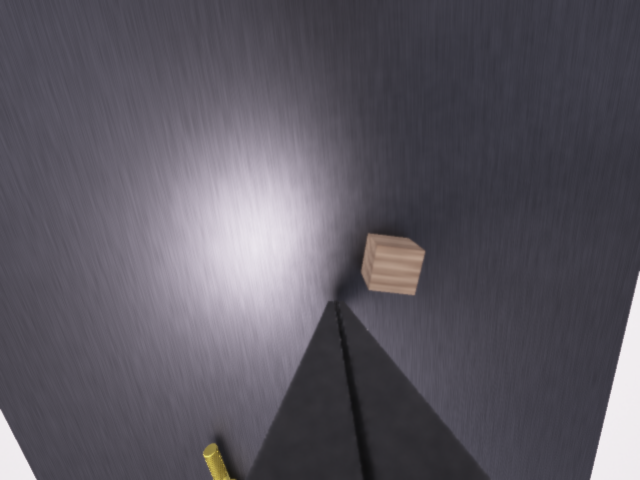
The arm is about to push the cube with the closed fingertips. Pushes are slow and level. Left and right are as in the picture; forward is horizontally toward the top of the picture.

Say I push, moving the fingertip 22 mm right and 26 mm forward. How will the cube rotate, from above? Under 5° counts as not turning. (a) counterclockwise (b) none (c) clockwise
c
